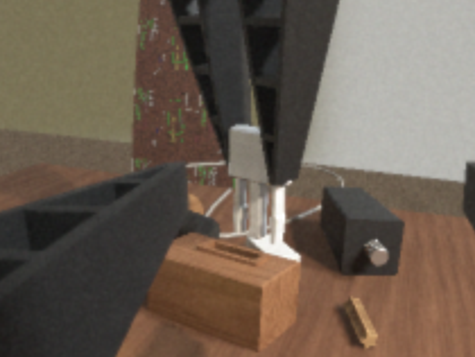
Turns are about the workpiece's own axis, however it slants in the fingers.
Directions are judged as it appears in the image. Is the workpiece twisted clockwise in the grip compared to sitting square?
No

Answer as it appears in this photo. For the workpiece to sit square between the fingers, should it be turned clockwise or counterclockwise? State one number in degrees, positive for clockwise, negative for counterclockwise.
20

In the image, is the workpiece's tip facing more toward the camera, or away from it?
Away

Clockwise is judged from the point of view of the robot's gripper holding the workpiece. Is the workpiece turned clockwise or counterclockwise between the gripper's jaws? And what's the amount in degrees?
Counterclockwise, 20°
